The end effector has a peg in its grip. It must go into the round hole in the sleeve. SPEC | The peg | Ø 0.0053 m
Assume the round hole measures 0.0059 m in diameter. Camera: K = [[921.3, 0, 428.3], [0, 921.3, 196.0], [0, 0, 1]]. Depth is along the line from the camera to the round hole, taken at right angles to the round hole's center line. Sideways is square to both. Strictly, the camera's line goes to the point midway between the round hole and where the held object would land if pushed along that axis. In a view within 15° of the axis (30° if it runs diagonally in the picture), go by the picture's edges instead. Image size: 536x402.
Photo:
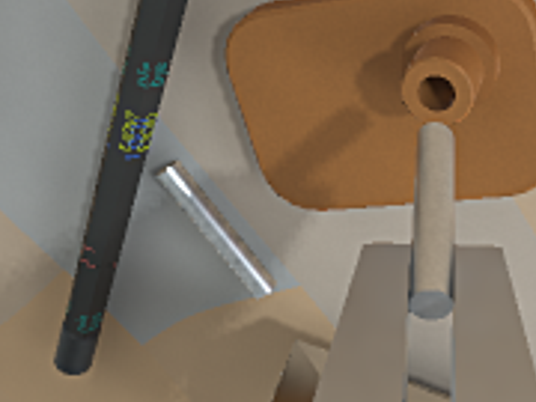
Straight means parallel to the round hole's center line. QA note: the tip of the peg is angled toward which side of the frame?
Left
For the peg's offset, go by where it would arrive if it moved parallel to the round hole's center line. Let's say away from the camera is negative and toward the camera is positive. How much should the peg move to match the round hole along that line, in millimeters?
+1.7 mm
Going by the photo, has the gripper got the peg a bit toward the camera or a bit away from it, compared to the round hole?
A bit away from the camera, 1.7 mm.
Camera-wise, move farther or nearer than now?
Nearer
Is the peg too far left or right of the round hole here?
right
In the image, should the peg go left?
Yes
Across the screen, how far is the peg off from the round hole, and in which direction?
2.6 mm to the right
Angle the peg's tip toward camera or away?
away
